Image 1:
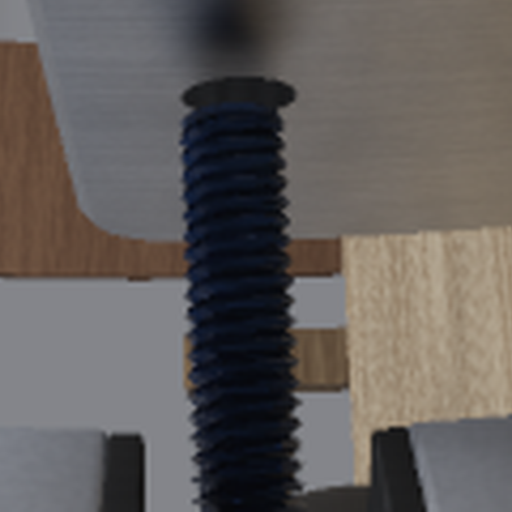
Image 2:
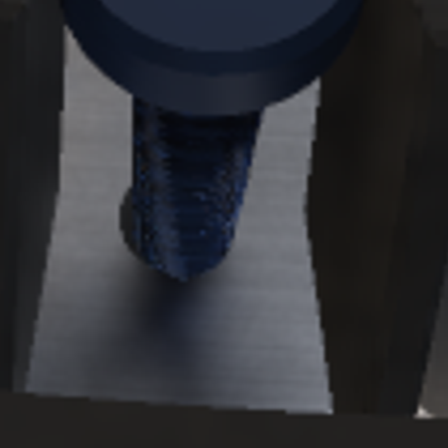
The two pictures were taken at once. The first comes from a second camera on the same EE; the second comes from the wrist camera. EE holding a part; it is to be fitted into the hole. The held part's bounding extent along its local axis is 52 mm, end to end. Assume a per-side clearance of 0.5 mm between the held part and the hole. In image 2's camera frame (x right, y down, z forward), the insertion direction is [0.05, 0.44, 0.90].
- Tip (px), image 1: x=231, y=119
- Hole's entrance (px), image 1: x=239, y=96
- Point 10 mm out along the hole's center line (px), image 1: x=242, y=218
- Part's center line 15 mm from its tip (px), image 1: x=240, y=308
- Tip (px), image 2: x=183, y=231
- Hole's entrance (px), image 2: x=175, y=218
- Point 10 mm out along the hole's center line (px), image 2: x=181, y=177
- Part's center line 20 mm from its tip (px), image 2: x=193, y=147
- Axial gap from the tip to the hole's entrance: 2.5 mm
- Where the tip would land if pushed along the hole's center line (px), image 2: x=182, y=240
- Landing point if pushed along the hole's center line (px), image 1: x=230, y=88

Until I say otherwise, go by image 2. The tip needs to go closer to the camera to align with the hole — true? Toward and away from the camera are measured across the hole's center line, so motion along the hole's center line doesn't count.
No

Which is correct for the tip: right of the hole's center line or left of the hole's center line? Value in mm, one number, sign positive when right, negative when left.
+0.9

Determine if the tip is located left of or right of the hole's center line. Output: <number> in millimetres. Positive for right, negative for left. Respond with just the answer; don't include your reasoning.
+0.9

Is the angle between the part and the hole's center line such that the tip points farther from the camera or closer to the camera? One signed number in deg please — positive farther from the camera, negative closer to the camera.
+1

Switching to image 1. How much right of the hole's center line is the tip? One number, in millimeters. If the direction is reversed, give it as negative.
-0.6
